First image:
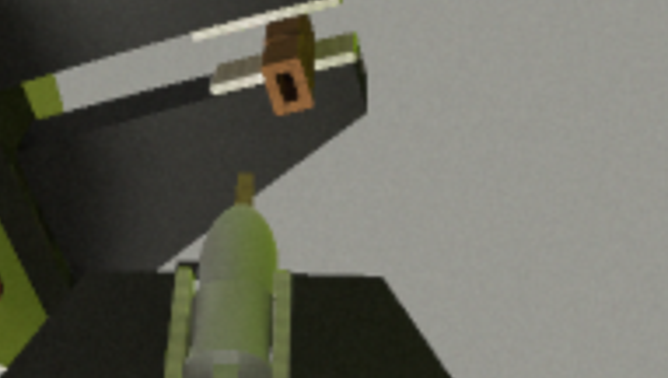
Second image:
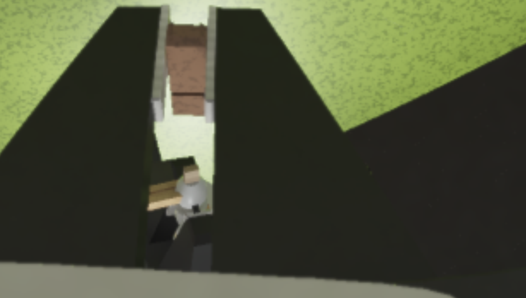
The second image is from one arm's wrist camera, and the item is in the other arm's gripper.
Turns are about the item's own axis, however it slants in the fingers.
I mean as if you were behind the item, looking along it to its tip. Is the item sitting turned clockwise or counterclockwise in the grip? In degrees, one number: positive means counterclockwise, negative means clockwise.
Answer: 0
